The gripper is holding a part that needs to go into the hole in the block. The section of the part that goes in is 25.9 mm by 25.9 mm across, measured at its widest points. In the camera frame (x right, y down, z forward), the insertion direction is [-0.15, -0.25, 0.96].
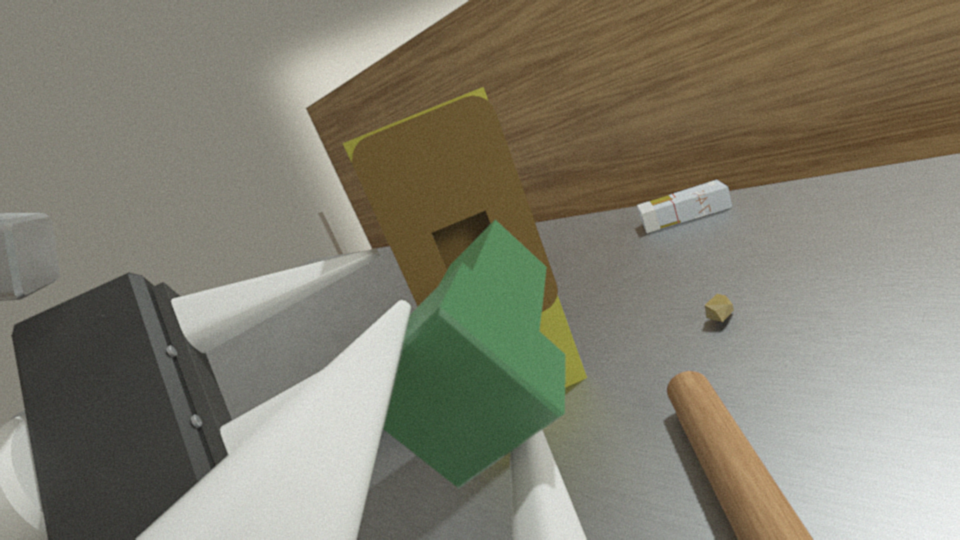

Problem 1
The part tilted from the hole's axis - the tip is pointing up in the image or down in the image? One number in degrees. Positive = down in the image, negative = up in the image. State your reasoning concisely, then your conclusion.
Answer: Tip at (497, 265)
50 mm back along its center line: (473, 335)
If it were straight, that would be at (531, 308)
The difference has a component of 28.3 px down in the image
At about 3.35 px/mm, that's 28.3 / 3.35 = 8.4 mm
Its rear end leans asin(8.4 / 50) = 10° that way, so its tip points up in the image
So: -10

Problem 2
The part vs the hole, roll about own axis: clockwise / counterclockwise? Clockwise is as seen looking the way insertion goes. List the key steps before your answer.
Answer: Across its tip, its midline runs from (473, 243) to (521, 287)
Matched to the hole, that would run from (485, 236) to (508, 293)
So it's rolled about 27° counterclockwise
So: Counterclockwise

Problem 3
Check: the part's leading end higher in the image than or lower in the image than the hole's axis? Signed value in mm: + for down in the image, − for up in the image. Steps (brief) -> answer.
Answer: Tip at (497, 265), hole at (469, 248)
Gap along the axis ≈ 46.8 mm
Pushed straight in, it lands at (479, 241)
Its miss has a component of 5.9 px up in the image
Scale that way ≈ 2.08 px/mm
Offset = 5.9 / 2.08 = 2.8 mm
So: -2.8

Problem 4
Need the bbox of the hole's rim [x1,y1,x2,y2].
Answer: [431, 210, 506, 284]

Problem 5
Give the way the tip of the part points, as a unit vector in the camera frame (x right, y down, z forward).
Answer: [0.17, -0.41, 0.90]

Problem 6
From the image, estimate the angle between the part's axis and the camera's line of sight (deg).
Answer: 25 degrees

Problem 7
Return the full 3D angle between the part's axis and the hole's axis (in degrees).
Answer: 21 degrees
